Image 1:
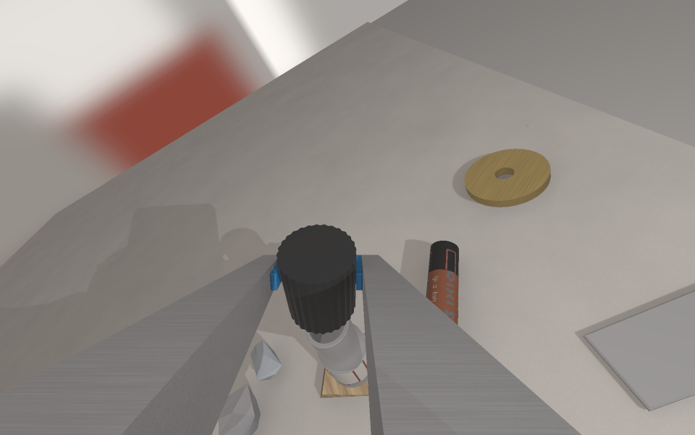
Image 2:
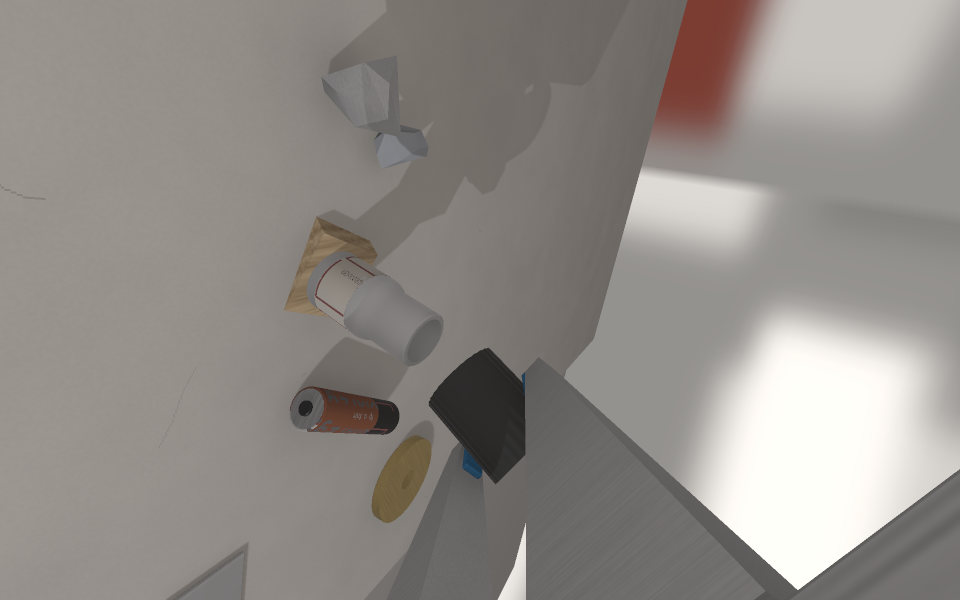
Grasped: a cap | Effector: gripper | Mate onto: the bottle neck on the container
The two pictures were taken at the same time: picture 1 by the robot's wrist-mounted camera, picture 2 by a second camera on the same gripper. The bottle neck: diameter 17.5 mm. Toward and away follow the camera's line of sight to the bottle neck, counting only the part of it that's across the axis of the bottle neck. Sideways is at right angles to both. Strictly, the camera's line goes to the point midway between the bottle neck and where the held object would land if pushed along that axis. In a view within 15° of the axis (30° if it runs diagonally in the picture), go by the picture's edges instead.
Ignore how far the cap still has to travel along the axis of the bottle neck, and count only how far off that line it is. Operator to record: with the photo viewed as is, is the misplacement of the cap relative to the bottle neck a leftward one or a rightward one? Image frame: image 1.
Rightward
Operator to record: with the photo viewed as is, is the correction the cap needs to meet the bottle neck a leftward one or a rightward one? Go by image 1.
Leftward
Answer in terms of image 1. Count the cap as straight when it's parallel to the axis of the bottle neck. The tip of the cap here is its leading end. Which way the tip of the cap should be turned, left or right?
It should be turned to the right.
